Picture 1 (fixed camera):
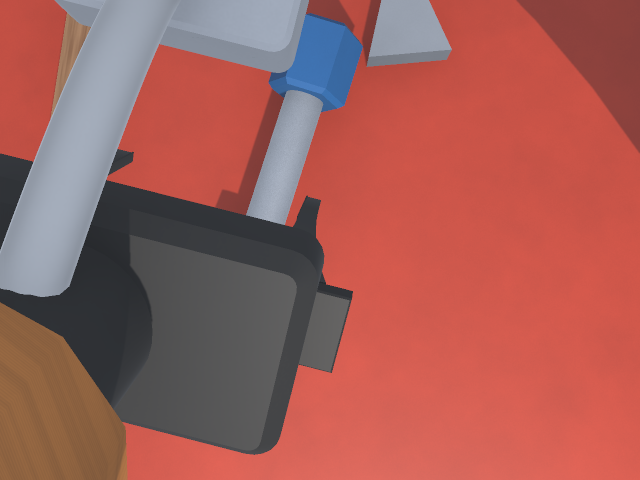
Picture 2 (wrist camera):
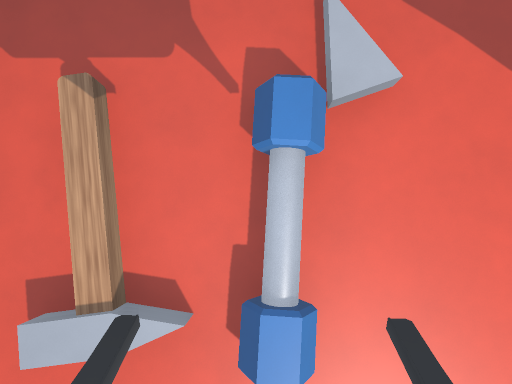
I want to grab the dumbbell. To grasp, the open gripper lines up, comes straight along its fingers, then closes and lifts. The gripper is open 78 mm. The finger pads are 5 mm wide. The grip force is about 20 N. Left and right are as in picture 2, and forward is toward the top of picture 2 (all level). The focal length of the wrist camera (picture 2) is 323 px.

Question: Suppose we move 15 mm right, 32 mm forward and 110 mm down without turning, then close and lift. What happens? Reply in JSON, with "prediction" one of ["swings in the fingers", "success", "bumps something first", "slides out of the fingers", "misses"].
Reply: {"prediction": "success"}

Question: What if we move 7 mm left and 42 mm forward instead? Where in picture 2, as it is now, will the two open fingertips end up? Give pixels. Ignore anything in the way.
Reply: (123, 190) and (361, 190)

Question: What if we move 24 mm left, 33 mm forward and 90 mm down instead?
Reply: (159, 217) and (288, 218)
